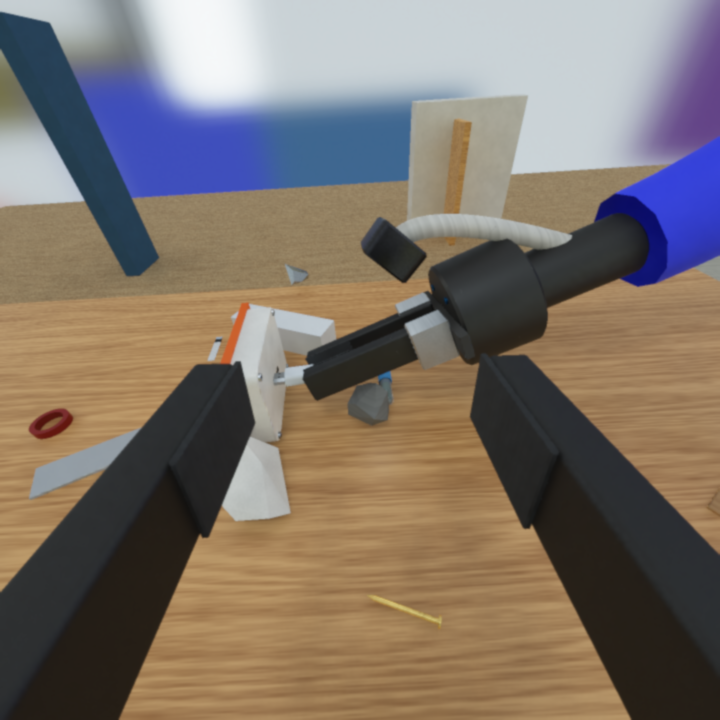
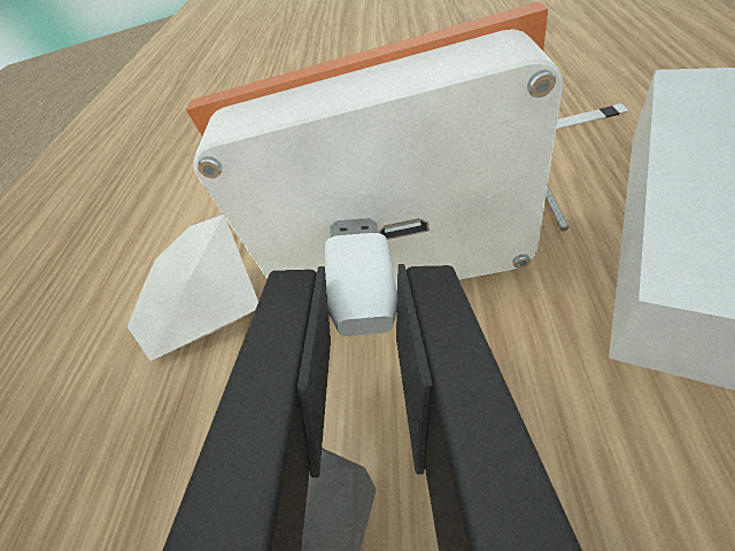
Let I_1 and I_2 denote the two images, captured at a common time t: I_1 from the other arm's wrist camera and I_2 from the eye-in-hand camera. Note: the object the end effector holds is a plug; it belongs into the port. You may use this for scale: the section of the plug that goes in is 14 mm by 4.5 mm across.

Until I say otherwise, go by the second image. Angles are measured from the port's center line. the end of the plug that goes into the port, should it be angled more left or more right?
right

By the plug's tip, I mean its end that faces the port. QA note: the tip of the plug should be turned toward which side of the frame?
Right

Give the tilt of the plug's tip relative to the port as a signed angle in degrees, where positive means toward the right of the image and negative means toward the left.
-2.6°

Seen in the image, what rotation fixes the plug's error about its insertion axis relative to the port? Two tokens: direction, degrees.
anticlockwise 12.5

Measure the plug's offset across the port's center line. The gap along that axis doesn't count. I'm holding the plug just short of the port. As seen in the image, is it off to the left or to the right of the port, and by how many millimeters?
To the left, 15 mm

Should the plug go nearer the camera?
No

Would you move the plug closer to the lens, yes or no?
No
